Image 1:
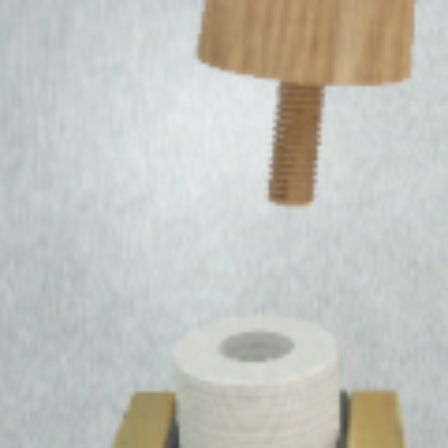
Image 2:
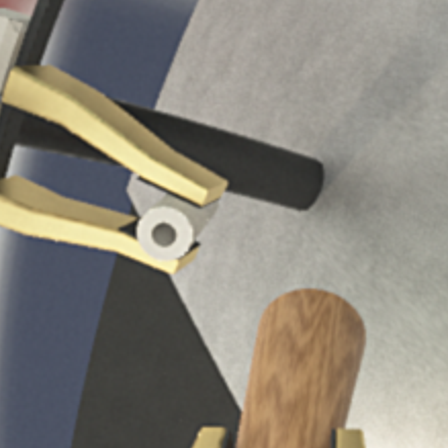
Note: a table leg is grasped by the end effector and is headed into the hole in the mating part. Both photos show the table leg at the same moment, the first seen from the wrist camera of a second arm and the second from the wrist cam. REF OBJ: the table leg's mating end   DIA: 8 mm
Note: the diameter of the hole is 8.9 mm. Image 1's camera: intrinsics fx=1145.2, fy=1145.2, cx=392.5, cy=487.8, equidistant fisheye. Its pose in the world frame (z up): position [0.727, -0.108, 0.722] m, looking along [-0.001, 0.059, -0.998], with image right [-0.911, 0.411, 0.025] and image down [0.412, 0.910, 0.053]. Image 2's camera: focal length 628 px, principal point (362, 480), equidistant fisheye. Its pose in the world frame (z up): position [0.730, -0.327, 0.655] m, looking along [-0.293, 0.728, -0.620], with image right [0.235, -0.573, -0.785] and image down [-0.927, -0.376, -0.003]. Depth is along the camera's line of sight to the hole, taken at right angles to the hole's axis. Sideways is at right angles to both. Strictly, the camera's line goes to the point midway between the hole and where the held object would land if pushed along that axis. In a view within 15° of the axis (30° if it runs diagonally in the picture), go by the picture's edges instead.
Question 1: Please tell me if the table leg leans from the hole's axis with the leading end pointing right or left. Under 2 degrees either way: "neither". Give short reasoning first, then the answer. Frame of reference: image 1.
Leading end at (290, 200)
20 mm back along its center line: (302, 80)
If it were straight, that would be at (288, 79)
The difference has a component of 13.1 px right
At about 6.42 px/mm, that's 13.1 / 6.42 = 2.0 mm
Its tail end leans asin(2.0 / 20) = 6° that way, so its leading end points left
=> left
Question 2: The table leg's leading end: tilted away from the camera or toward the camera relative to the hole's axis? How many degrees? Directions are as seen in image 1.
away, 1 degree
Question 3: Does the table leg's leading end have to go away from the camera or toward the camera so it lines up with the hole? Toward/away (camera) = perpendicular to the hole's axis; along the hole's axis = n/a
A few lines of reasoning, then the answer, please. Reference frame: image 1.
Image 1: leading end at (290, 200), hole at (256, 346)
Image 2: leading end at (320, 301), hole at (164, 234)
Let g be the gap along the axis, d the offset away from image 1's camera, and s the offset to the right in image 1
s ≈ 5.1 mm
In image 1 it looks 23.5 mm out along the axis: 0.92 g + 0.4 d - 0.01 s = 23.5
In image 2 it looks 54.0 mm across the axis (right is positive): 0.91 d + 0.42 s = 54.0
Solving: g = 0.8 mm, d = 57.0 mm
=> toward
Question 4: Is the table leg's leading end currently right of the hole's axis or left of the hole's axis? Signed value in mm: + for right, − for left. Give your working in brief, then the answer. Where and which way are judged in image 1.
Leading end at (290, 200), hole at (256, 346)
Gap along the axis ≈ 0.5 mm
Pushed straight in, it lands at (290, 203)
Its miss has a component of 36.4 px right
Scale that way ≈ 7.2 px/mm
Offset = 36.4 / 7.2 = 5.1 mm
=> 5.1
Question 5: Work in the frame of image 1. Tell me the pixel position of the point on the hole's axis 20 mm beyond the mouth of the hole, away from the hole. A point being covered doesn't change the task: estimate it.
(251, 179)
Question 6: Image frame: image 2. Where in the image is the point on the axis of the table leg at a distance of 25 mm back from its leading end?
(311, 339)
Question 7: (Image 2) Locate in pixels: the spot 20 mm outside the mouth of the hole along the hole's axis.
(146, 255)
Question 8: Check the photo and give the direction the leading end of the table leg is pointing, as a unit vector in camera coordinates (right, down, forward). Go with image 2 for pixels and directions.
[0.05, -0.71, 0.71]
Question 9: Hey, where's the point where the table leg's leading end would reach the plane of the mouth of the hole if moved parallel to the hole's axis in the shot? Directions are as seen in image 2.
(320, 300)
